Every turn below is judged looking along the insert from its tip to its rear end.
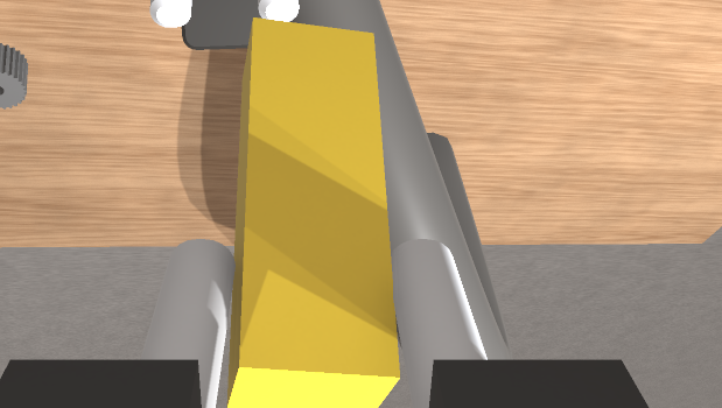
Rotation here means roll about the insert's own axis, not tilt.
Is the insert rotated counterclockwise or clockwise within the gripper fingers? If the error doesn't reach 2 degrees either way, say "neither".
Counterclockwise

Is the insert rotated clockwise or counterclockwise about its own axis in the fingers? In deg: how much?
Counterclockwise, 10 degrees
